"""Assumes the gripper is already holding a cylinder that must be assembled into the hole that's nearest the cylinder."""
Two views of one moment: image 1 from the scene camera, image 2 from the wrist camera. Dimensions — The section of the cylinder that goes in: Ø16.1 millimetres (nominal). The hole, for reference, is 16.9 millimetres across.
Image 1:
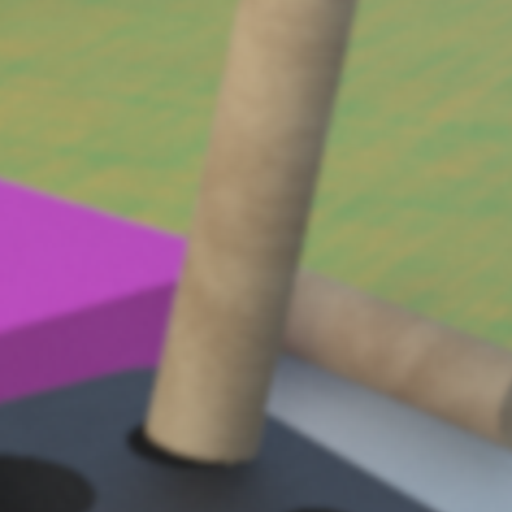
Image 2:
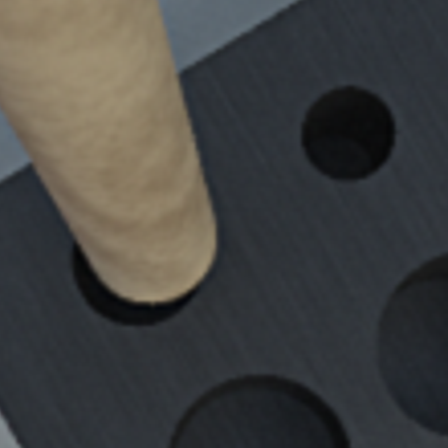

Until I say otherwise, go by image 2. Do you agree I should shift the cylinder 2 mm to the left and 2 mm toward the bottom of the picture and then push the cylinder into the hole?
No. Tilt the cylinder's back end 5° to the right and 8° toward the bottom of the picture, pivoting on its tip. Then make that move, and push it straight in.
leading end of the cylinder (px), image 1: [202, 439]
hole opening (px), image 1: [184, 442]
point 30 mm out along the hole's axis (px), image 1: [200, 249]
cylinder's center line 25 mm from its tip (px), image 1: [238, 274]
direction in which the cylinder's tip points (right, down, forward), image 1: [-0.22, 0.95, 0.23]
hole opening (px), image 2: [138, 259]
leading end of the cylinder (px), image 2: [152, 239]
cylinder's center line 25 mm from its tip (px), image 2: [118, 156]
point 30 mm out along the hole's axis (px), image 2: [117, 203]
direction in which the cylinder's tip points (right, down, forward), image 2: [0.13, 0.11, 0.98]
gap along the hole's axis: 1 mm
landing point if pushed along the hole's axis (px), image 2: [153, 241]
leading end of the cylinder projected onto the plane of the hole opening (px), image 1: [201, 448]
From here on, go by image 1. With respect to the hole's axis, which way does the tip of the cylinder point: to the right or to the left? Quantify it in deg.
7° left
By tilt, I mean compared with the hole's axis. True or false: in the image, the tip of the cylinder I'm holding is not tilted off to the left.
False
